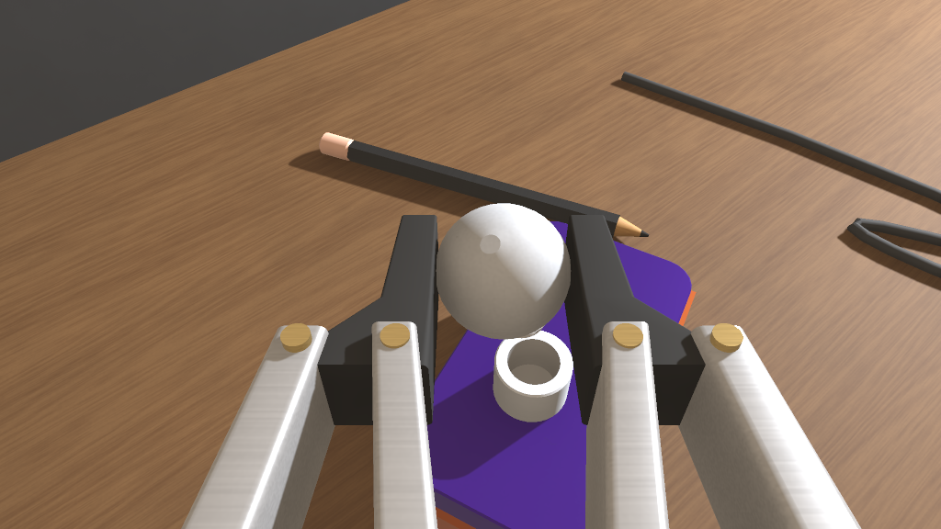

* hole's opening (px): (533, 361)
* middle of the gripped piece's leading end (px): (522, 314)
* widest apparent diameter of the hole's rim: 53 px
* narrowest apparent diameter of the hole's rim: 45 px
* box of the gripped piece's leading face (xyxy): [498, 290, 547, 338]
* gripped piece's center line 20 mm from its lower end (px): (508, 284)
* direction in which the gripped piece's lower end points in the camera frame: [0.22, 0.37, 0.90]
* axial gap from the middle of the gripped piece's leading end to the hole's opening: 13.2 mm
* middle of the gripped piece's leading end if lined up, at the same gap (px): (538, 330)
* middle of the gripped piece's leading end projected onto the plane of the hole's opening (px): (519, 345)
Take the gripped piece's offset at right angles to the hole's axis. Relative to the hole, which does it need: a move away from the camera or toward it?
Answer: toward
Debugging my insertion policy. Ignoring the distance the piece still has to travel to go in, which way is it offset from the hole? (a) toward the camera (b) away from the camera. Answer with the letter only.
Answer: b
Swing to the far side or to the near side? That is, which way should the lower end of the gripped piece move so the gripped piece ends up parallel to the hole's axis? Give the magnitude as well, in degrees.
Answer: 19° to the near side
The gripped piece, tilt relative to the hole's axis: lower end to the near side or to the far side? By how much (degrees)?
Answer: 19° to the far side
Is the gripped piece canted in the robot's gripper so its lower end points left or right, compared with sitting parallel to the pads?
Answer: right
